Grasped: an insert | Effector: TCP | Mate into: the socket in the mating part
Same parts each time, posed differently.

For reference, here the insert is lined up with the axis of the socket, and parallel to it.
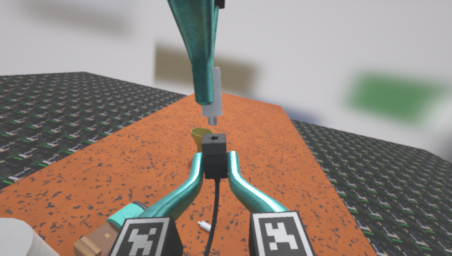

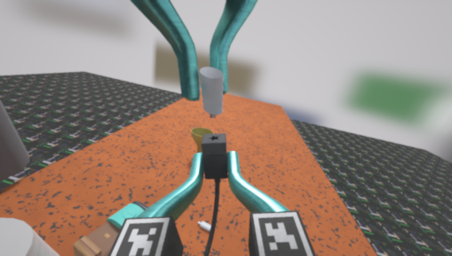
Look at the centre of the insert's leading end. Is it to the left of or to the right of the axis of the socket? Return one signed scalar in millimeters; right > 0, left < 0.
0

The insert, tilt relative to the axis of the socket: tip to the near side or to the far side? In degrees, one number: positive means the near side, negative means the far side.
-33.9

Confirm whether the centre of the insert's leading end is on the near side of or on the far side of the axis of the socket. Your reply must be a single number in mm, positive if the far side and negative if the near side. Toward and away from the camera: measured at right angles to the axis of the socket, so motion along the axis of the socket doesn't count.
4

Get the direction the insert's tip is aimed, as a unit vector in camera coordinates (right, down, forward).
[-0.02, 0.55, 0.84]

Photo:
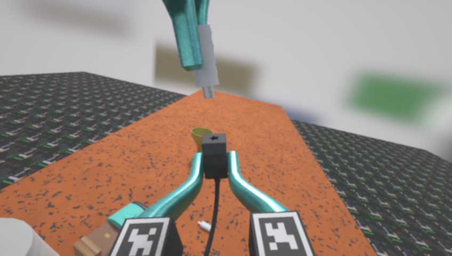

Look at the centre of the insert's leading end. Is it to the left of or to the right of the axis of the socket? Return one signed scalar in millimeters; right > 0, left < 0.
-1

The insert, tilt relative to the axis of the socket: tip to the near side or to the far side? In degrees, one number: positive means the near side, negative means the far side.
2.4

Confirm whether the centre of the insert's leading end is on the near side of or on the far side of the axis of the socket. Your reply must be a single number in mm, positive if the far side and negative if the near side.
-8

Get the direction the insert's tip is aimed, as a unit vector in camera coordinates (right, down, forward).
[0.14, 0.92, 0.36]

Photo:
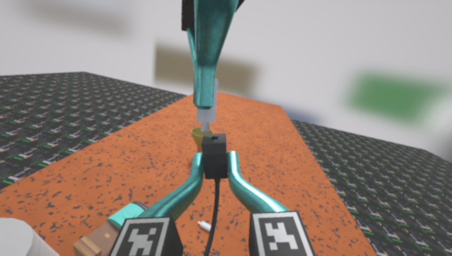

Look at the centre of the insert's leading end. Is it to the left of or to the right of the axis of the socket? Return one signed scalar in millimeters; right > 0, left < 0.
-5

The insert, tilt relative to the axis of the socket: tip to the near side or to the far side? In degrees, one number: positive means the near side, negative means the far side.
10.1

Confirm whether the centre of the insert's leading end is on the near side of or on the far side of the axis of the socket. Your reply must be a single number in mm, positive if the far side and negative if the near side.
4

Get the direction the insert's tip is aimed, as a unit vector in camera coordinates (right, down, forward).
[-0.07, 0.97, 0.21]

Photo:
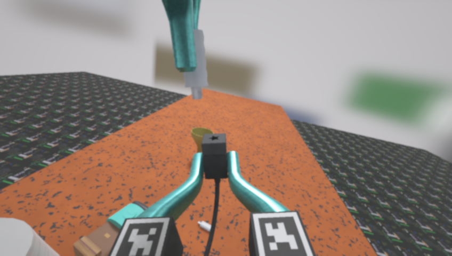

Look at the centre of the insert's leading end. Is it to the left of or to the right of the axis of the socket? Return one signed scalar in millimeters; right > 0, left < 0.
-6

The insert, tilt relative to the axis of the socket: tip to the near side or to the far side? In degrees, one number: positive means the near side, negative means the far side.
6.7

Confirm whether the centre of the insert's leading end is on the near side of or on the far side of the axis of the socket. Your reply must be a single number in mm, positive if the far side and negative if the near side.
-5

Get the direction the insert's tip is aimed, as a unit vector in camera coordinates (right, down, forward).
[0.06, 0.96, 0.28]

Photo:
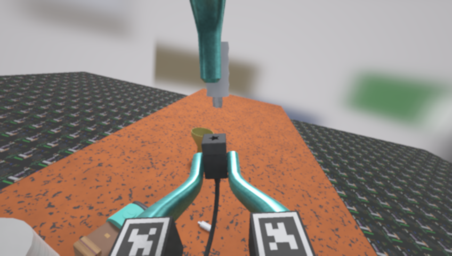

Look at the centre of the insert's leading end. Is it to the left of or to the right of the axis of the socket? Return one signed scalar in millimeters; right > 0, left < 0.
3

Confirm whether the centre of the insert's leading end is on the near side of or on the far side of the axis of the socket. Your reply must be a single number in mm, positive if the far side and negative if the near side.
-4

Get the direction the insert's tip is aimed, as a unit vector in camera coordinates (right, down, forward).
[0.01, 0.91, 0.41]

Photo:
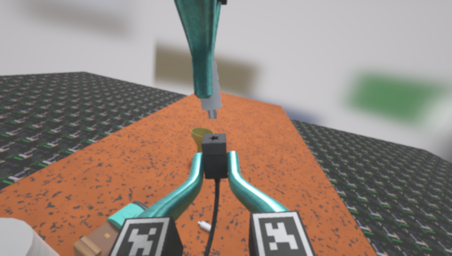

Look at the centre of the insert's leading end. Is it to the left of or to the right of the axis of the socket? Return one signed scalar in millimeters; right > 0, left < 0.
0

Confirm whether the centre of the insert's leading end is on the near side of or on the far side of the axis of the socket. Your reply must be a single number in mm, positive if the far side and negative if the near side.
2

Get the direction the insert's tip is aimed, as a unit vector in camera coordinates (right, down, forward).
[0.12, 0.91, 0.39]

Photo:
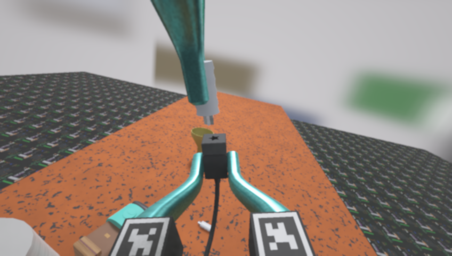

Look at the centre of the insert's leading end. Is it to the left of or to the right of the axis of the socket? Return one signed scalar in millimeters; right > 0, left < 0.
-2

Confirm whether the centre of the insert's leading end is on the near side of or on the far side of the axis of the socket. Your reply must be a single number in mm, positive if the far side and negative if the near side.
-7

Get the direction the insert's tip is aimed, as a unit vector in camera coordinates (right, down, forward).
[0.11, 0.88, 0.47]
